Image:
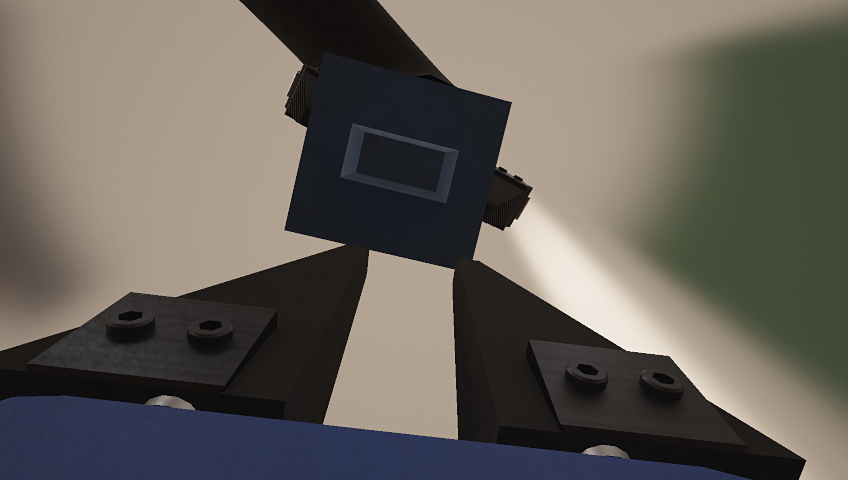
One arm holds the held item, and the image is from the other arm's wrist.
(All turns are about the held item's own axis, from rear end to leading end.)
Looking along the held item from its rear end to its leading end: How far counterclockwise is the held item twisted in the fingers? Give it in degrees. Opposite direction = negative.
-14
